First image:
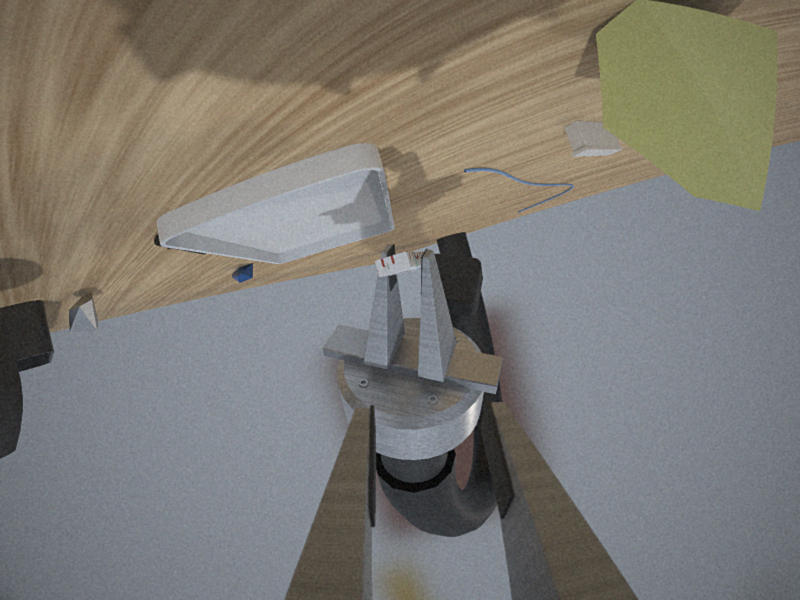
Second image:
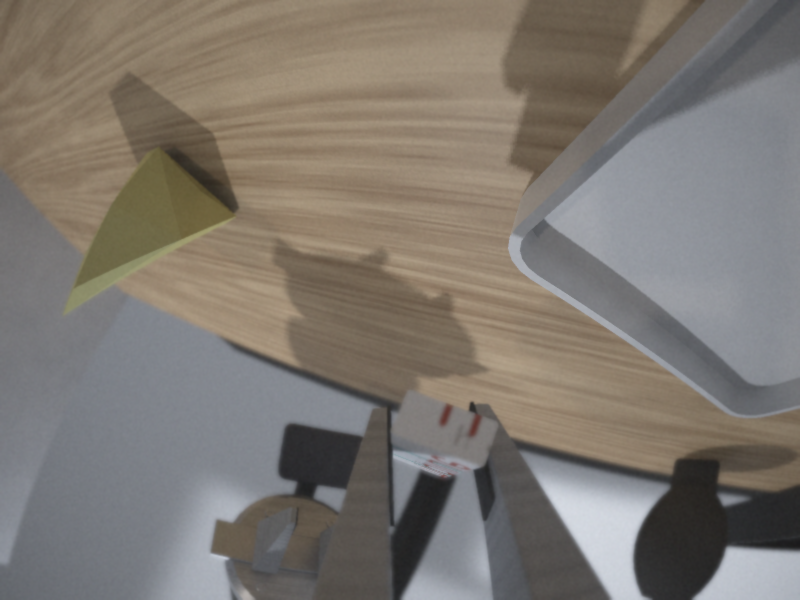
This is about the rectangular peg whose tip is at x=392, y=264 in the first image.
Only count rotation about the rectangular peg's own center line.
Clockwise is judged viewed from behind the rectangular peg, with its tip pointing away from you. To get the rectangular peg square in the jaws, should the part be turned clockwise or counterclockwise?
counterclockwise
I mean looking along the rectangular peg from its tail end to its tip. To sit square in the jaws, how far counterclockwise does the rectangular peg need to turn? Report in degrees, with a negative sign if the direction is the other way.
24
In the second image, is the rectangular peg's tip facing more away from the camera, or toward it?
away
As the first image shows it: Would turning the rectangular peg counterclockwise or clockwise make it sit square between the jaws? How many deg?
clockwise, 24°
